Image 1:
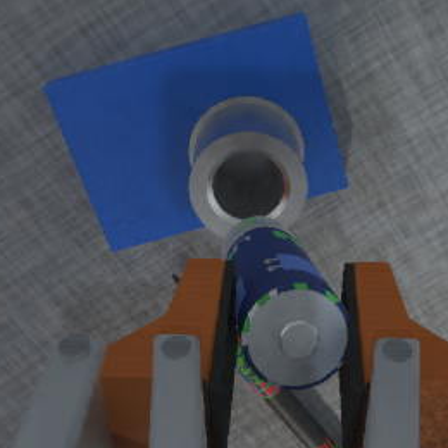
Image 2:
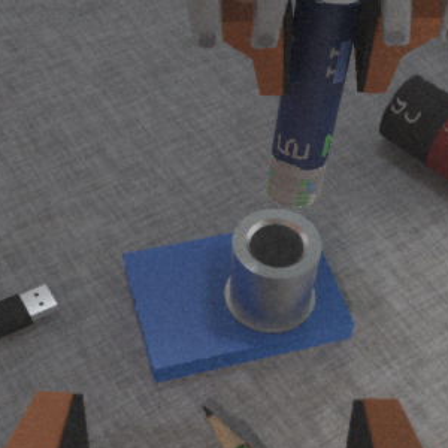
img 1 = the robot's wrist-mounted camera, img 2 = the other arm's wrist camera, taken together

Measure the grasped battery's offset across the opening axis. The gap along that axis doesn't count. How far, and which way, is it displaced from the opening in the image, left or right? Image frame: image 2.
3 mm right
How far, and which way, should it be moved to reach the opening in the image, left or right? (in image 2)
3 mm left
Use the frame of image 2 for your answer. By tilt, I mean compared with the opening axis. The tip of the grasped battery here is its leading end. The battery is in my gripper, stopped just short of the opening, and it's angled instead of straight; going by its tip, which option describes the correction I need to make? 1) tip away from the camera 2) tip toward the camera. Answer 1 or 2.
1
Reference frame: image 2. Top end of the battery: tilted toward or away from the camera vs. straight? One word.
away
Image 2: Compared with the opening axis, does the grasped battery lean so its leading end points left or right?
Left
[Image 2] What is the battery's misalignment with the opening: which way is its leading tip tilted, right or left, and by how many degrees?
Left, 2 degrees
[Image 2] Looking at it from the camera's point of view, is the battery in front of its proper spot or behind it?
front
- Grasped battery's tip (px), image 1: [259, 252]
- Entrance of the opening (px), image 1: [248, 188]
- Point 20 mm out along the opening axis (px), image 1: [249, 215]
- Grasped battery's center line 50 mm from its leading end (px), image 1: [285, 311]
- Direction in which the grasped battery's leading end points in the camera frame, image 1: [-0.18, -0.18, 0.97]
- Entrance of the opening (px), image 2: [277, 242]
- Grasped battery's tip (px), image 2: [292, 192]
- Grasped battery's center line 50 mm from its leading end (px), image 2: [320, 45]
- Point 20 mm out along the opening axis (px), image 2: [282, 206]
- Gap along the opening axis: 32 mm
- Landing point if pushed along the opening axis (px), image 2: [283, 252]
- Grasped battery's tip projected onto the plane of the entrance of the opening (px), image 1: [256, 204]
